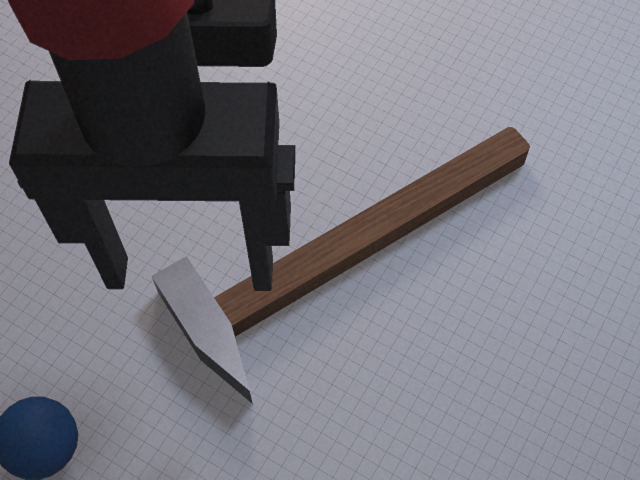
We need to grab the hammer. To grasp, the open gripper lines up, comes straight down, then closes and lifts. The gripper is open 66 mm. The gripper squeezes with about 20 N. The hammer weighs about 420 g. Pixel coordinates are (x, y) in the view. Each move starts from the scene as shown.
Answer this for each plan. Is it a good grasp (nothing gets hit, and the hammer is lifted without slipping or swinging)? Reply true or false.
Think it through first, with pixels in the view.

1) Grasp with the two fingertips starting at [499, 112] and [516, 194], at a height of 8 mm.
Way in: clear.
The fingers overlap it by 11 mm from their tips.
Width at the pads: 29 mm
Once gripped, the pads press on it about 15° from head-on.
Weight: about 420 g
Center of mass: [228, 308], 217 mm horizontally from the middle of where it's gripped
That's more twist than the pads can resist.
Answer: false

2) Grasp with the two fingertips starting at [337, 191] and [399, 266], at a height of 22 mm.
Way in: clear.
Between the pads: nothing. They close 3 mm short of it.
Answer: false

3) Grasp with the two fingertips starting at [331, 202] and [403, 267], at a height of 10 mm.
Way in: clear.
The fingers overlap it by 9 mm from their tips.
Width at the pads: 25 mm
Once gripped, the pads press on it about 10° from head-on.
Weight: about 420 g
Center of mass: [228, 308], 102 mm horizontally from the middle of where it's gripped
That's more twist than the pads can resist.
Answer: false

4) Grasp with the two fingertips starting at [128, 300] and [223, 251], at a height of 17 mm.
Way in: clear.
The fingers overlap it by 8 mm from their tips.
Width at the pads: 24 mm
Once gripped, the pads press on it head-on.
Weight: about 420 g
Center of mass: [228, 308], 38 mm horizontally from the middle of where it's gripped
The pads can hold that.
Answer: true

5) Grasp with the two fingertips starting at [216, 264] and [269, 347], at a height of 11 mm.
Way in: clear.
The fingers overlap it by 8 mm from their tips.
Width at the pads: 22 mm
Once gripped, the pads press on it head-on.
Weight: about 420 g
Center of mass: [228, 308], 9 mm horizontally from the middle of where it's gripped
The pads can hold that.
Answer: true
